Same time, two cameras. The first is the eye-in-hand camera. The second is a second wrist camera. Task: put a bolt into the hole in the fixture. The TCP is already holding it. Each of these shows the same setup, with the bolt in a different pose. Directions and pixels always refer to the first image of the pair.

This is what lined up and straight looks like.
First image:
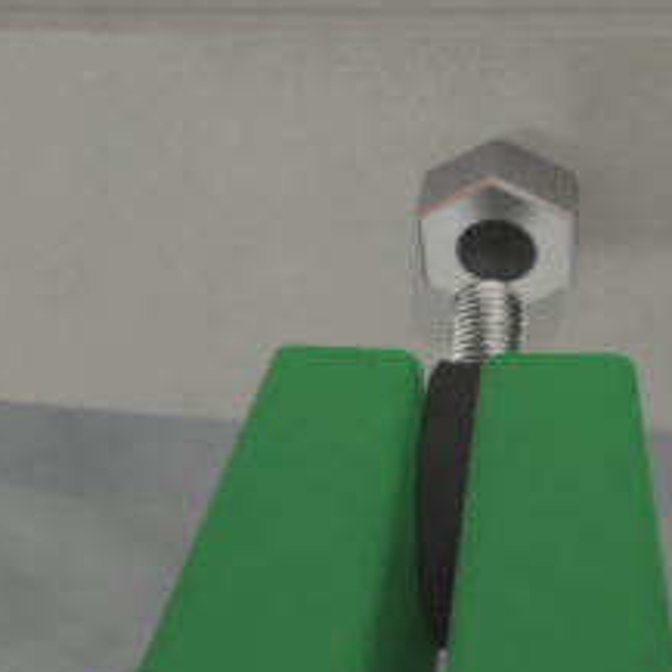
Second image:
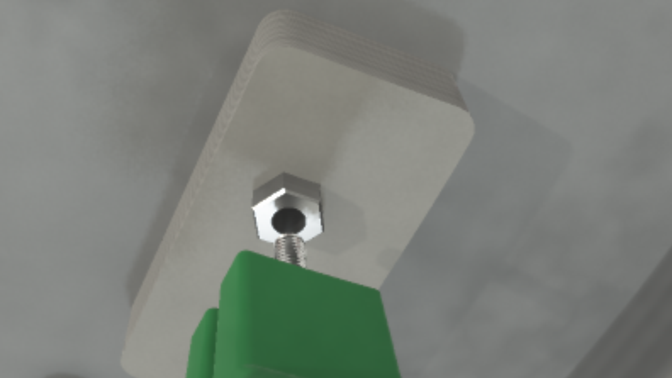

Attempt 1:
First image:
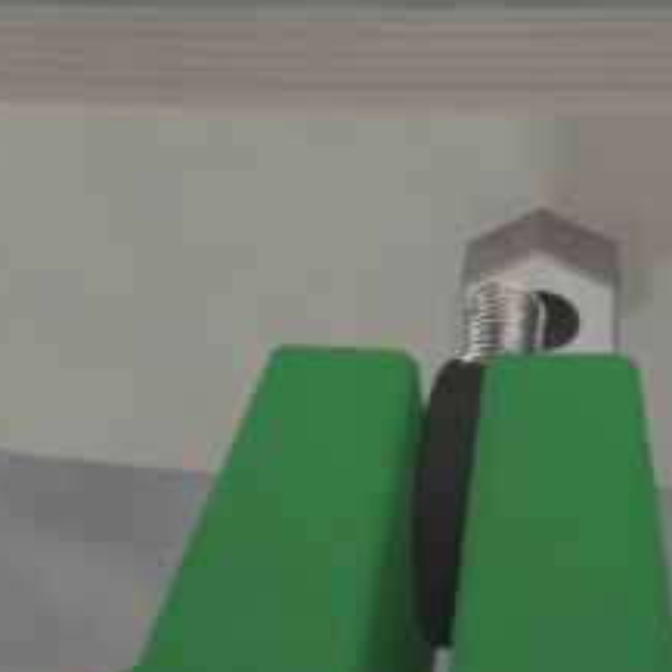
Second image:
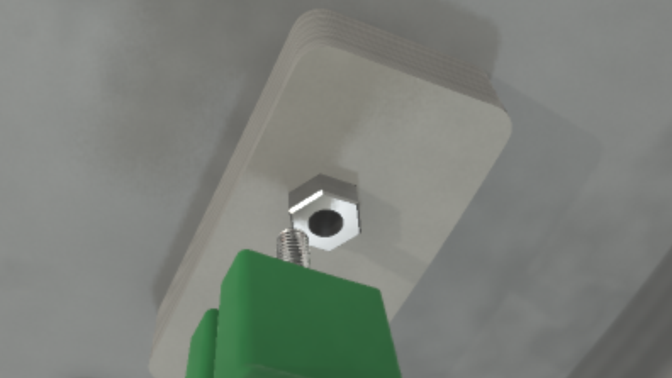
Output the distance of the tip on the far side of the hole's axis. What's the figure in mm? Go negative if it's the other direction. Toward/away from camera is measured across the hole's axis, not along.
-5
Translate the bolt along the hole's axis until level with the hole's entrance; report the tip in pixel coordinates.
[513, 266]
